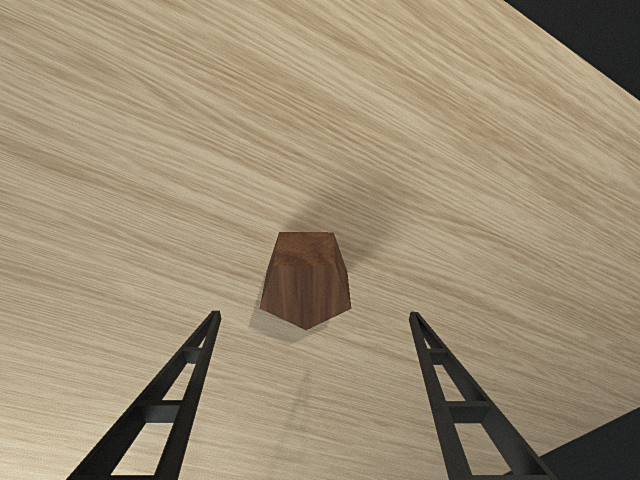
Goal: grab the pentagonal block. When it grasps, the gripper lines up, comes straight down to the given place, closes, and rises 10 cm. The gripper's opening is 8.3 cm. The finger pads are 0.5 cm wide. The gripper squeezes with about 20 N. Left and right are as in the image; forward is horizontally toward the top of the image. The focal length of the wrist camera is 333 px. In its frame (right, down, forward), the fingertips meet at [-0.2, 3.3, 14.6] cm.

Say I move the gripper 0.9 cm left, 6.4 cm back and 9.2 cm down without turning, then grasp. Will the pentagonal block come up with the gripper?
Yes.
